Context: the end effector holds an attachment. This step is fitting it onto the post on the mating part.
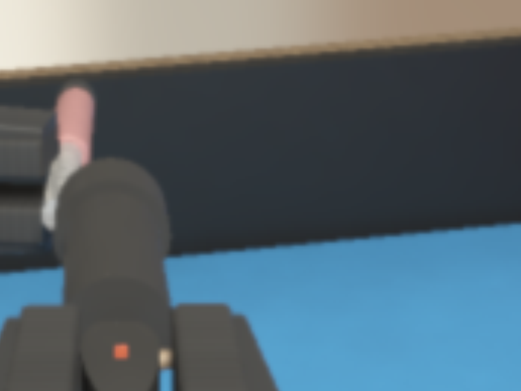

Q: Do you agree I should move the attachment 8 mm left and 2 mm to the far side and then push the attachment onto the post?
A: Yes. It's already straight, so go ahead.
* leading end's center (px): (110, 211)
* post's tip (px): (59, 215)
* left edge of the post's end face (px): (41, 213)
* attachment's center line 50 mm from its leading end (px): (118, 331)
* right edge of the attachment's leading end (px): (164, 216)
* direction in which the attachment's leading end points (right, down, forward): [-0.04, -0.41, 0.91]
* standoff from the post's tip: 3 mm
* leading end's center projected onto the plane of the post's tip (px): (110, 206)
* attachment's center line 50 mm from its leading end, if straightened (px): (107, 335)
